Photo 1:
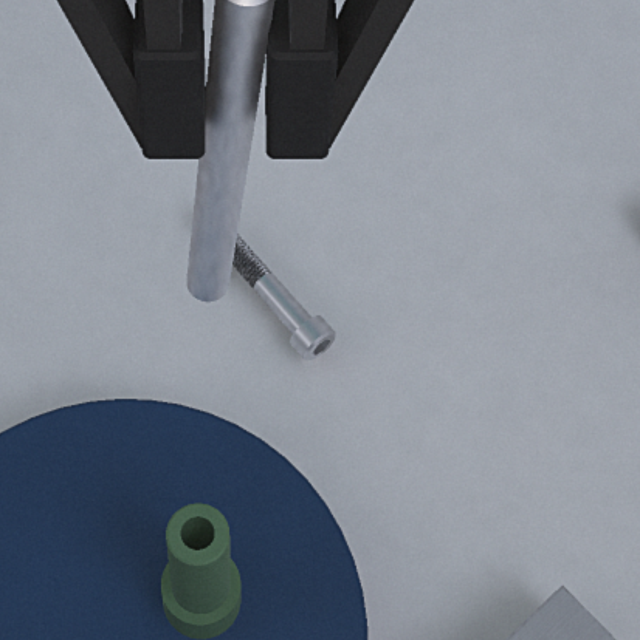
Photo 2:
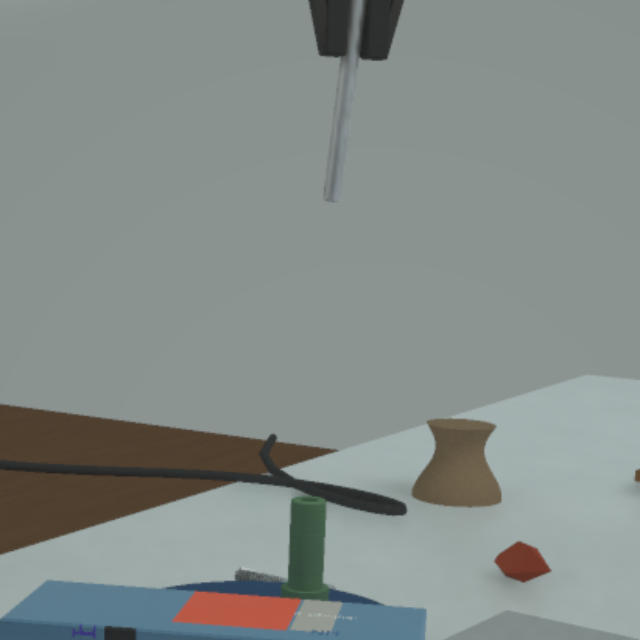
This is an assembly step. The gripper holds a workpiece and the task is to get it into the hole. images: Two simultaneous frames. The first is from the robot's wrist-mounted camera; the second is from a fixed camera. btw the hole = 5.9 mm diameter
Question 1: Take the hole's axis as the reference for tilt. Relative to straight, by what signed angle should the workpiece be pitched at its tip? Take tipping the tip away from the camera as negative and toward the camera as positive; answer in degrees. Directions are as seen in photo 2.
+2.8°
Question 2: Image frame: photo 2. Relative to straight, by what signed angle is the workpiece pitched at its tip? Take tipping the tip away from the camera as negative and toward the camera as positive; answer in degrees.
-2.8°
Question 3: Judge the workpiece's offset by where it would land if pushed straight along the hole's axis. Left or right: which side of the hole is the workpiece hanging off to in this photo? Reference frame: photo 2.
right
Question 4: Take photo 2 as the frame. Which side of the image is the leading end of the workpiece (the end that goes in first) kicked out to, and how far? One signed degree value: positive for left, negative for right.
4.9°
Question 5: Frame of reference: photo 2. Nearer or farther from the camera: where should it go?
nearer
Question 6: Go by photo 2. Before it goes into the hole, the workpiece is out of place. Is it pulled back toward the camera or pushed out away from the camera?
Pushed out
